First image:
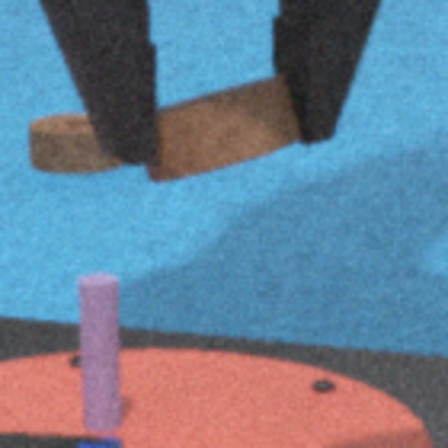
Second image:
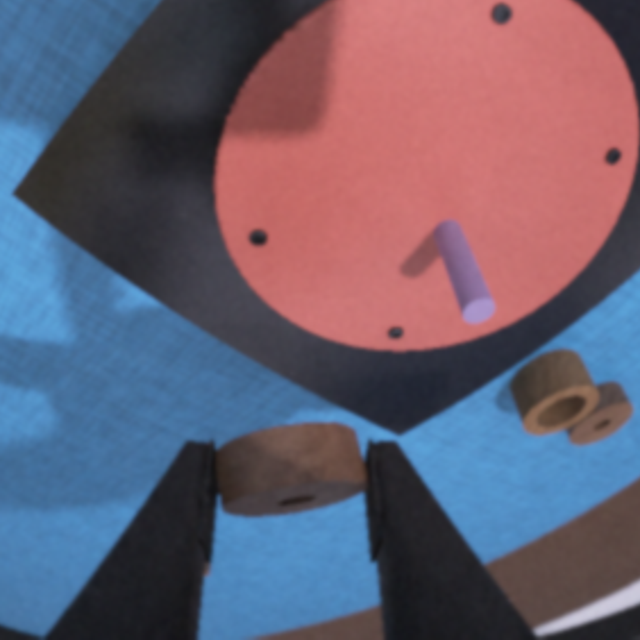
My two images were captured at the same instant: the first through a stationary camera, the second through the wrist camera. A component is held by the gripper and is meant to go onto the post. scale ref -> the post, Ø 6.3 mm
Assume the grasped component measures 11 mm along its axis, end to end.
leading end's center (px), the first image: (224, 160)
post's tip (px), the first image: (98, 279)
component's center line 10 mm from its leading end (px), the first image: (209, 105)
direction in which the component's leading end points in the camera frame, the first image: [0.28, 0.95, 0.12]
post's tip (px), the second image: (478, 311)
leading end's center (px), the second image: (285, 447)
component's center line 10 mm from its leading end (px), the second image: (295, 494)
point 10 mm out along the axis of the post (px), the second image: (494, 351)
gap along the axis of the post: 10.1 mm
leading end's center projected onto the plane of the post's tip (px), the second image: (286, 406)
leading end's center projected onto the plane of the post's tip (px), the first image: (225, 216)
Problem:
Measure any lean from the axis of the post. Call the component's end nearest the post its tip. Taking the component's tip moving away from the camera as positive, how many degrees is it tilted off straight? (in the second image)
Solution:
-15°
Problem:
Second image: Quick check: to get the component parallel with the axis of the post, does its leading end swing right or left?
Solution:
right
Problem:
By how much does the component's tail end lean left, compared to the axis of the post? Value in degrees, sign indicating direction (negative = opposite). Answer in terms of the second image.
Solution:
-7
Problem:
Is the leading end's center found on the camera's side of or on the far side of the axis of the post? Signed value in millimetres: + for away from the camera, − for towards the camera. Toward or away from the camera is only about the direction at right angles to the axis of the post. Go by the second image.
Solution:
+19.0
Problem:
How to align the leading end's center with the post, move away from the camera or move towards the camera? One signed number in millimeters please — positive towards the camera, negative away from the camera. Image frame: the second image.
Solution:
+19.0
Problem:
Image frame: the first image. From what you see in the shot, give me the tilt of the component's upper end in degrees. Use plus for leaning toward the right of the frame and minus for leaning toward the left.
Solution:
-15°
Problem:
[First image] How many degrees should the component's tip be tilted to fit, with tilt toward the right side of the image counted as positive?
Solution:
-15°
